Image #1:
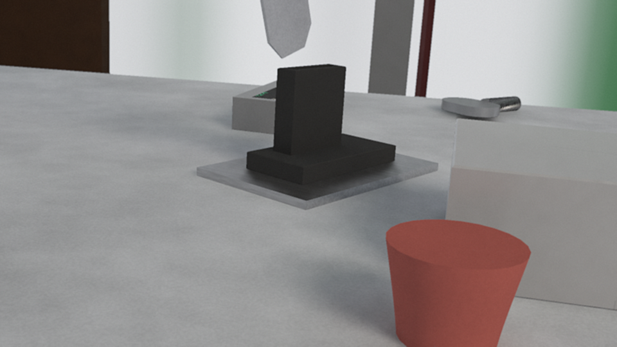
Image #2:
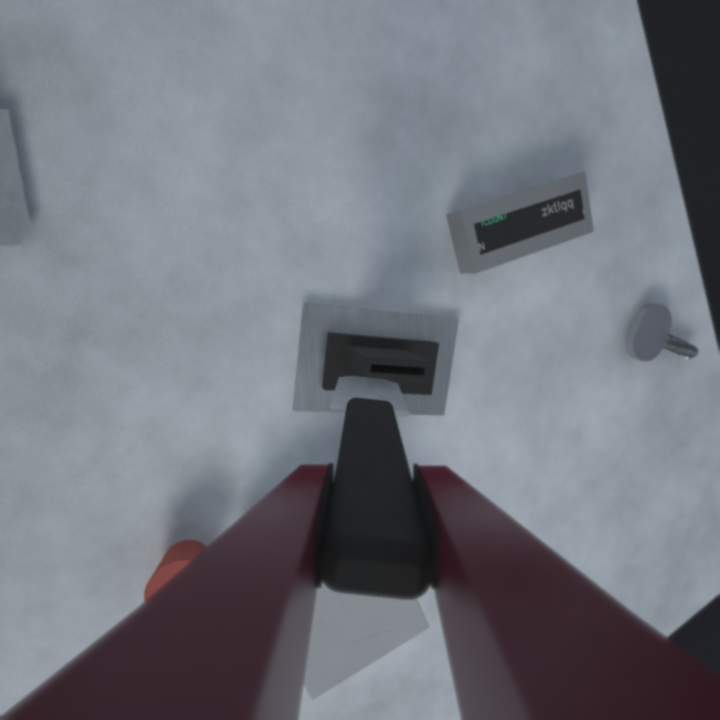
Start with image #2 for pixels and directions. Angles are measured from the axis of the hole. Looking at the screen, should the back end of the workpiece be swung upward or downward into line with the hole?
downward
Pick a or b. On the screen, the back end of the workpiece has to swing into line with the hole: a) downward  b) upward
a
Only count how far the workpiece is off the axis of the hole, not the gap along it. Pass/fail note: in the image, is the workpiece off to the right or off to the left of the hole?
Off to the left
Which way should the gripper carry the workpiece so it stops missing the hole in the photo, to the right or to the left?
It should carry it to the right.
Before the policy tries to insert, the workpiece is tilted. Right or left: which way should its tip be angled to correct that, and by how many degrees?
Left, 17 degrees
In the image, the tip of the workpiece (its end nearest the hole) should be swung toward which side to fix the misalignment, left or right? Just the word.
left
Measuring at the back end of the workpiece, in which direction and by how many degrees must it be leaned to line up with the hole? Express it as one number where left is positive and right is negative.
-17°
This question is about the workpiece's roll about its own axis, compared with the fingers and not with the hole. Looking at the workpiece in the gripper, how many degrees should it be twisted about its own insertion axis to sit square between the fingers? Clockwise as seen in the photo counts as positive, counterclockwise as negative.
-6°
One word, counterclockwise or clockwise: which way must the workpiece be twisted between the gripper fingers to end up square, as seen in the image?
counterclockwise
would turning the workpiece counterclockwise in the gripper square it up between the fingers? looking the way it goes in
yes
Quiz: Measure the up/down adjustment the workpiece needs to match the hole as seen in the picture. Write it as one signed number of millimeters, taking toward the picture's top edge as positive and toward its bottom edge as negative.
+1.3 mm
